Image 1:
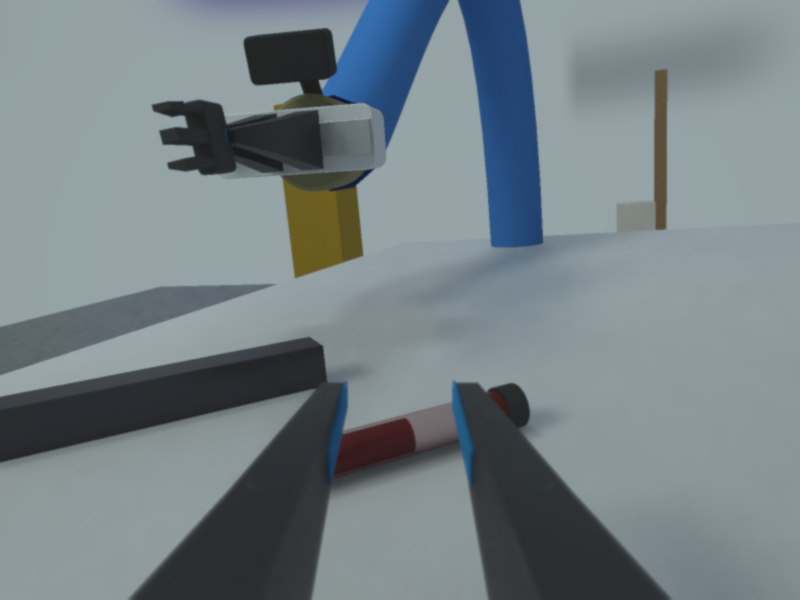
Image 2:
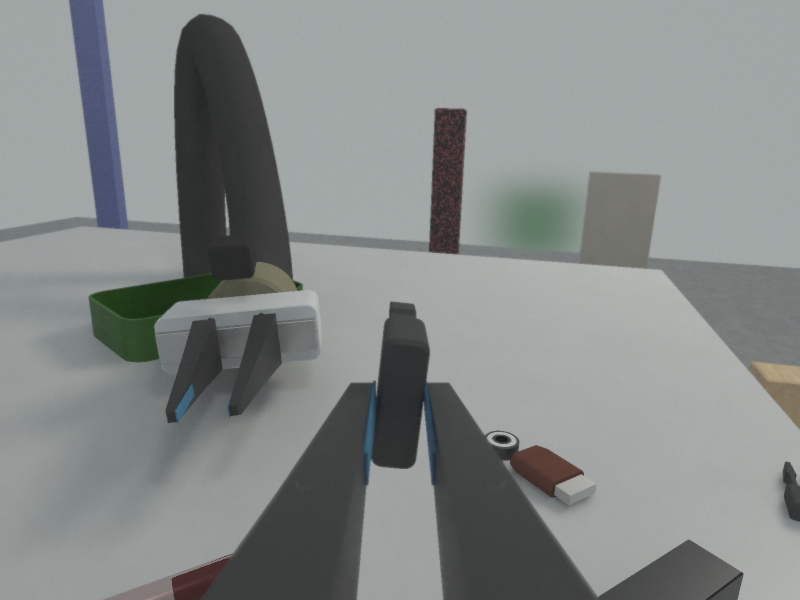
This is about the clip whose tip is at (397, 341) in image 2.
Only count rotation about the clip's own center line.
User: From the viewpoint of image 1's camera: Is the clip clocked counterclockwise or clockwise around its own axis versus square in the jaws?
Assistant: counterclockwise
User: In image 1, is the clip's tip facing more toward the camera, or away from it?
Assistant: toward
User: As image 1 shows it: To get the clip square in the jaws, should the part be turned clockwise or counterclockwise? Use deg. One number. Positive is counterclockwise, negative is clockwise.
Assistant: -6
